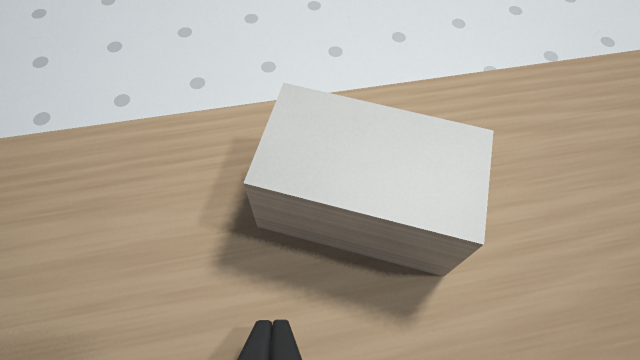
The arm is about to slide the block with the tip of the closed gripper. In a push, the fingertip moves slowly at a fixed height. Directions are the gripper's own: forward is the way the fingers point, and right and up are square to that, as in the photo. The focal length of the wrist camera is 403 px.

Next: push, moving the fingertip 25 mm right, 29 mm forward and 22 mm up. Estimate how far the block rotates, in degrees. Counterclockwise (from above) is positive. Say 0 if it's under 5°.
0

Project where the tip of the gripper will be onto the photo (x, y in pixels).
[349, 213]

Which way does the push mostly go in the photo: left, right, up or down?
up

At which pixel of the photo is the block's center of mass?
[366, 182]

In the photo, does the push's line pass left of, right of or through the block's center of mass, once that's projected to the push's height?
Through it
